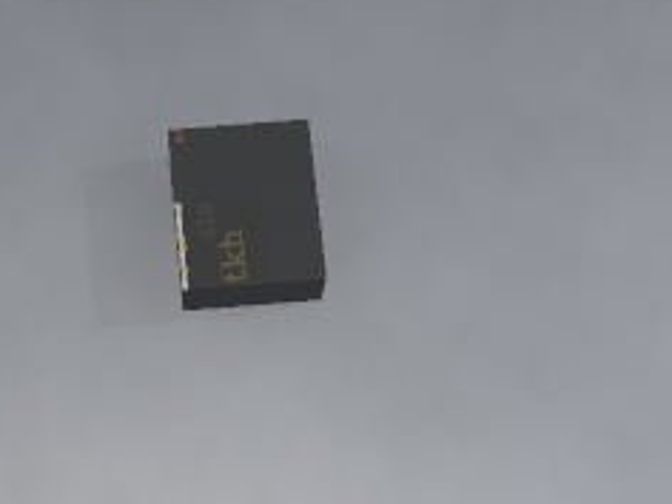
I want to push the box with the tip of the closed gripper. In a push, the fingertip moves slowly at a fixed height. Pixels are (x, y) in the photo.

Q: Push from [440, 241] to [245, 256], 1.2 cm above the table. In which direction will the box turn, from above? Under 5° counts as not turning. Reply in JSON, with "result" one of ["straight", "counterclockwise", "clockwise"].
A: {"result": "clockwise"}
